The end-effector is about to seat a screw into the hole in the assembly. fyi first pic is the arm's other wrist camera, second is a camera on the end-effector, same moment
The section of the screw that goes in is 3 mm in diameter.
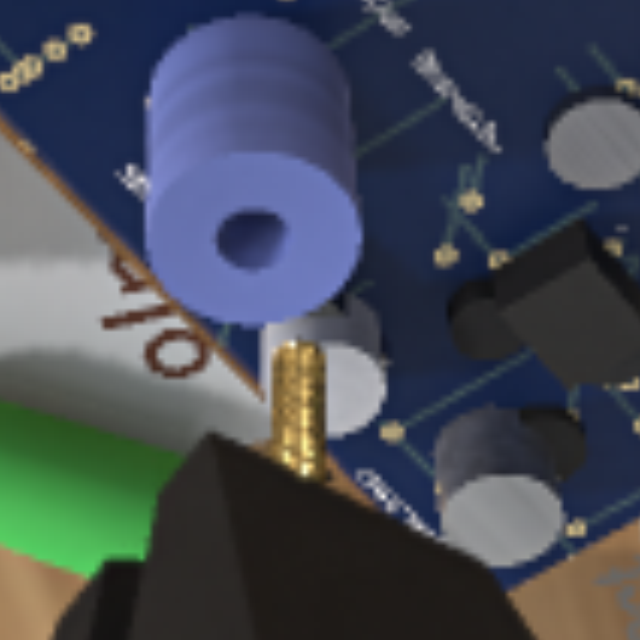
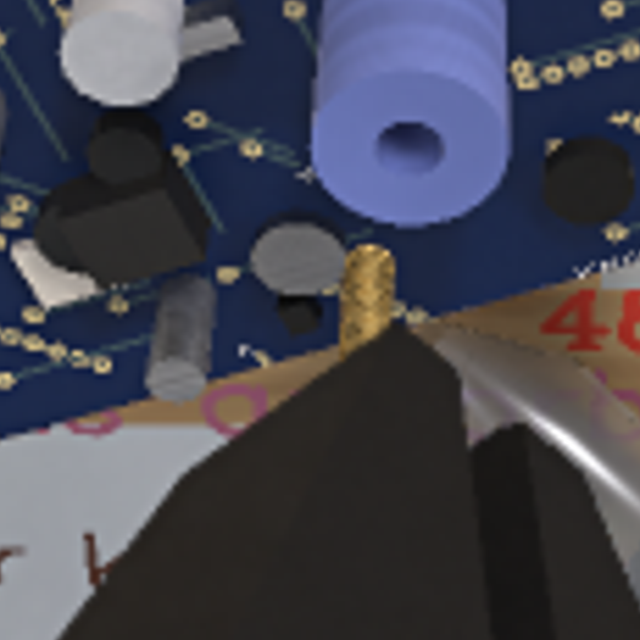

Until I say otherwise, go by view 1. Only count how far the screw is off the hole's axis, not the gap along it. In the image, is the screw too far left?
No

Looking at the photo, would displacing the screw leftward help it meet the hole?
Yes

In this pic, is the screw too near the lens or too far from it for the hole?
Too far

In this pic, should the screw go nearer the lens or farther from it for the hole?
Nearer

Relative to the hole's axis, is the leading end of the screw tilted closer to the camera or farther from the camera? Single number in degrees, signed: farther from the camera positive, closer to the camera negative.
0

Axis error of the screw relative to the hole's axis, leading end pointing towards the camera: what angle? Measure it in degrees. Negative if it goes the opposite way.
0
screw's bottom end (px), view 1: (299, 359)
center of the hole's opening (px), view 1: (253, 239)
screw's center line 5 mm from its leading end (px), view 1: (298, 422)
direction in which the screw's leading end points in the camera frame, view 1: [0.00, -0.51, 0.86]
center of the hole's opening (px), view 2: (409, 149)
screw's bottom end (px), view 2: (368, 264)
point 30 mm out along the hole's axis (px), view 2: (396, 529)
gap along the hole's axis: 0.0083 m
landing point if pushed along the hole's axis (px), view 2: (373, 171)
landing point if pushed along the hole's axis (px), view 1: (294, 262)
